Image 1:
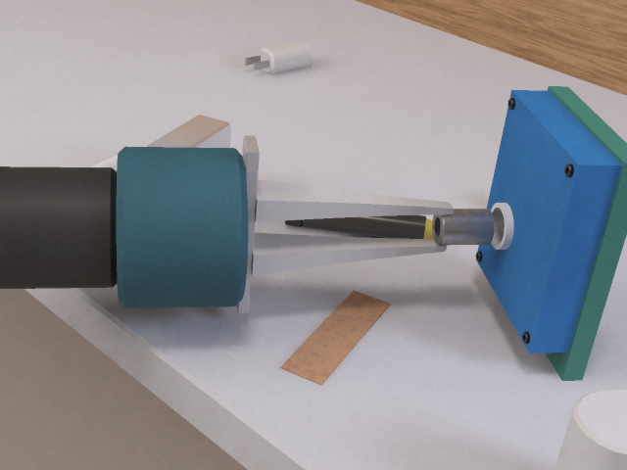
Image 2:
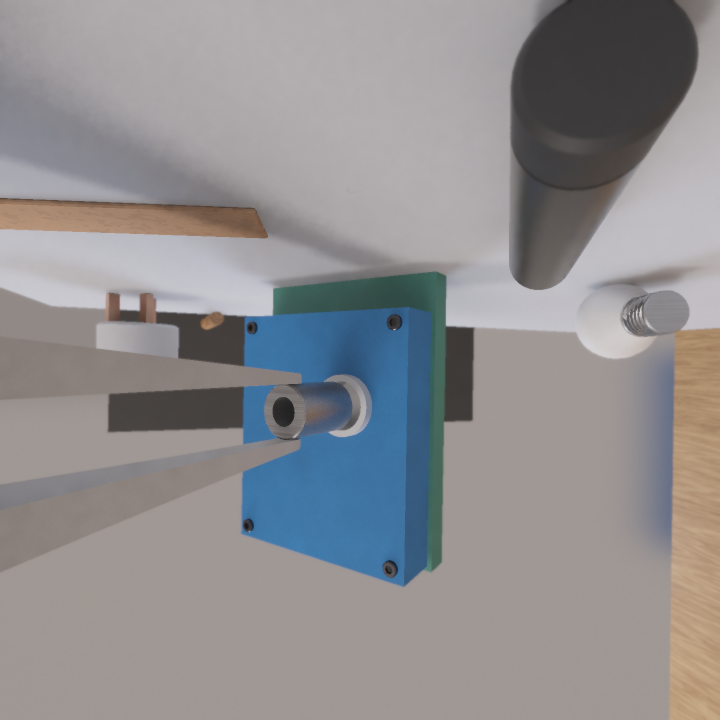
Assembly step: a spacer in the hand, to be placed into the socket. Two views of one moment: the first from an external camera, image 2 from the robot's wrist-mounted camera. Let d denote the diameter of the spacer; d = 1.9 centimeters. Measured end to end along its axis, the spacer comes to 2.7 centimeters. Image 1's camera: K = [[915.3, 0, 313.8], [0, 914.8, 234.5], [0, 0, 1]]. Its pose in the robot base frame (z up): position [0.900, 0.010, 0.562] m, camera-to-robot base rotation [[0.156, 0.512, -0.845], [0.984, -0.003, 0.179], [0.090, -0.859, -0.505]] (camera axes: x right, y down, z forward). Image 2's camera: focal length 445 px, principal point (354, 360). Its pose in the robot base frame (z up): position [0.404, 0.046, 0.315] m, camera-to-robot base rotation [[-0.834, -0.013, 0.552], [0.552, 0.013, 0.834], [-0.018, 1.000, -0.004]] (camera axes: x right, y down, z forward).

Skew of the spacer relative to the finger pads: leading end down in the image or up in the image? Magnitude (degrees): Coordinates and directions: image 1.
0°
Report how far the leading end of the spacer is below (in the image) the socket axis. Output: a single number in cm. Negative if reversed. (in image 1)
0.0
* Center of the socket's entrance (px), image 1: (497, 226)
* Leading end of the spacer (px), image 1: (487, 226)
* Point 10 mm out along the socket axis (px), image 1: (479, 226)
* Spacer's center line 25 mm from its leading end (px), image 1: (442, 226)
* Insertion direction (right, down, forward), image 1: [0.98, 0.00, 0.18]
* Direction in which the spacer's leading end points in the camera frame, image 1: [0.98, 0.00, 0.18]
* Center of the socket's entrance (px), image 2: (339, 405)
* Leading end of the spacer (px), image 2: (332, 405)
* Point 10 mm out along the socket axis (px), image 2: (324, 407)
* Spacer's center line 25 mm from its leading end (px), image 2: (288, 411)
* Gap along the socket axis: 0.5 cm
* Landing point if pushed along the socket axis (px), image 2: (339, 405)
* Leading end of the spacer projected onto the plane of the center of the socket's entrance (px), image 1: (497, 226)
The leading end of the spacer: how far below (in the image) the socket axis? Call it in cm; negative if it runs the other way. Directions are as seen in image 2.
0.0
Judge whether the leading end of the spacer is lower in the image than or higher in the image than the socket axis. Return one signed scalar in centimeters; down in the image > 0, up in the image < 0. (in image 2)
0.0
